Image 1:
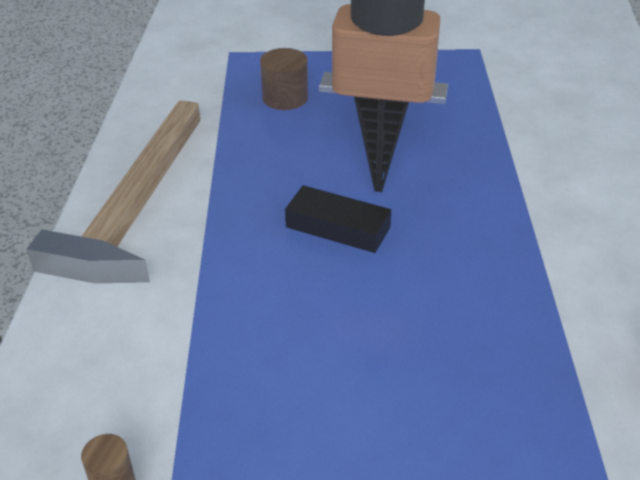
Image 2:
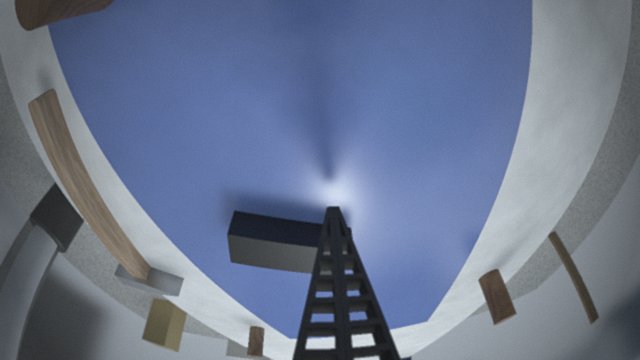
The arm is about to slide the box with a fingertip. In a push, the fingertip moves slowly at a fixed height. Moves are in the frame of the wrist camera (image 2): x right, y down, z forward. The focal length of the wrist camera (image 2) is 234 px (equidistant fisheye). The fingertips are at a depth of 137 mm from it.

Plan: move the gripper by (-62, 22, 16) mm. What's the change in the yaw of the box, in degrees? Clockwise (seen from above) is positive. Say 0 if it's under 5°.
-15

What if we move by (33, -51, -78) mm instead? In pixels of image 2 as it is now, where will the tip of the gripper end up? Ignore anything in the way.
(453, 71)

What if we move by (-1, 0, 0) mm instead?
(331, 209)

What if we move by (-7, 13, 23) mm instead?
(320, 223)

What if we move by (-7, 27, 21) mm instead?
(320, 244)

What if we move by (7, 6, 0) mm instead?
(343, 218)
